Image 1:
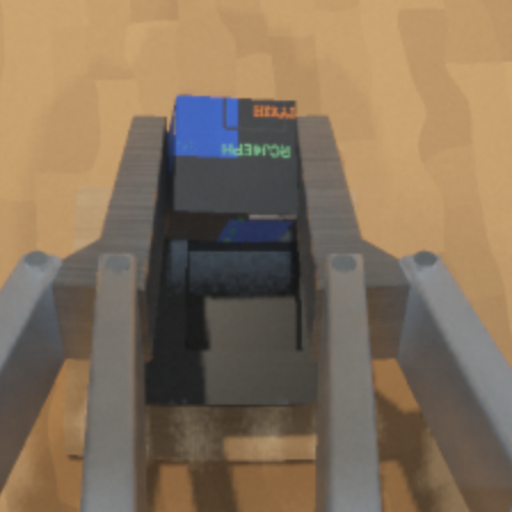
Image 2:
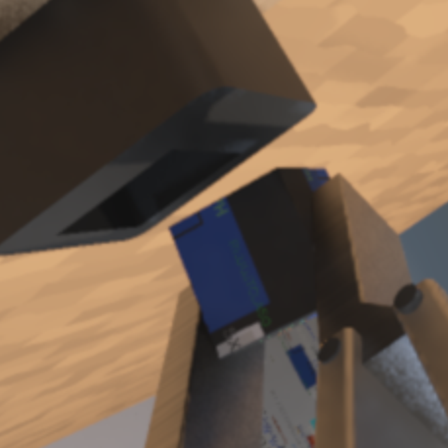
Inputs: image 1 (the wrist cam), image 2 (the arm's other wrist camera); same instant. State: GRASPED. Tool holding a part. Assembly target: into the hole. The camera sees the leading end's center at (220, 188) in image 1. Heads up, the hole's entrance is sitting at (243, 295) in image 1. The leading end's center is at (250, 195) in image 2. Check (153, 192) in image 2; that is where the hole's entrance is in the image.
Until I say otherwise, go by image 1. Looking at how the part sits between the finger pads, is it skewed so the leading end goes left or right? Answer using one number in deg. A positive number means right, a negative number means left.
-8

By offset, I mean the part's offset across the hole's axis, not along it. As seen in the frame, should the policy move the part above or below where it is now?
Below

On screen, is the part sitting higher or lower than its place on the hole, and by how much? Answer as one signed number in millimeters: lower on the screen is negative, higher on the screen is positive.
+27 mm

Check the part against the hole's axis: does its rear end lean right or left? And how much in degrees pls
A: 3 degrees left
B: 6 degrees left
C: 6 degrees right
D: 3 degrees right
C

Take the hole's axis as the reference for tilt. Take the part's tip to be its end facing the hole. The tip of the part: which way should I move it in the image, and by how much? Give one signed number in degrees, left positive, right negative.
-6°

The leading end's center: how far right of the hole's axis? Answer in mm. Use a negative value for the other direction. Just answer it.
-6

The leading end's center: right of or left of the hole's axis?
Left

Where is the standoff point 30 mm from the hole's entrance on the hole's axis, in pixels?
(251, 275)

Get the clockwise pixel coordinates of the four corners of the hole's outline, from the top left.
(187, 240), (299, 241), (302, 350), (185, 350)

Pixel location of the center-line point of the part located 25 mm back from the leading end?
(234, 159)

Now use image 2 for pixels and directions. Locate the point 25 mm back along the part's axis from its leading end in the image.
(296, 303)

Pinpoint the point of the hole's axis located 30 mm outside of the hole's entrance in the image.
(225, 331)

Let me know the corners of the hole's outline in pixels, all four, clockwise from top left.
(55, 235), (171, 149), (242, 152), (139, 227)

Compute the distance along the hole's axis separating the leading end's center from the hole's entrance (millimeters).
5 mm

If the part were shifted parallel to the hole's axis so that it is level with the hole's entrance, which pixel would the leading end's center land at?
(238, 174)

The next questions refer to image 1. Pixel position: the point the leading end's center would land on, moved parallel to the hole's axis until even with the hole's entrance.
(219, 194)
